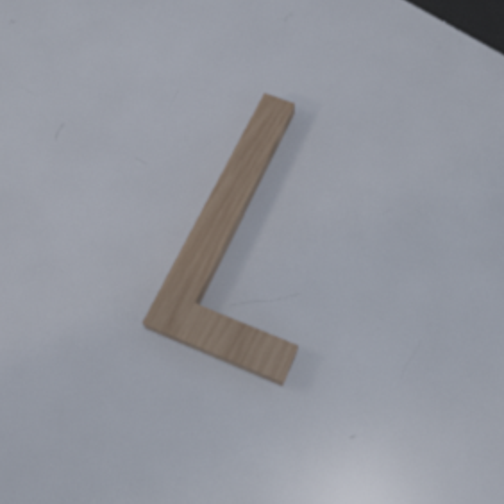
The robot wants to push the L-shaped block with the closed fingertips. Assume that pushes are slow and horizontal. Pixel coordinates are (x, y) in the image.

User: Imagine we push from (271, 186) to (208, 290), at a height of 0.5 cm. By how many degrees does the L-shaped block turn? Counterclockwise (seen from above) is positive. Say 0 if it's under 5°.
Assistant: 0
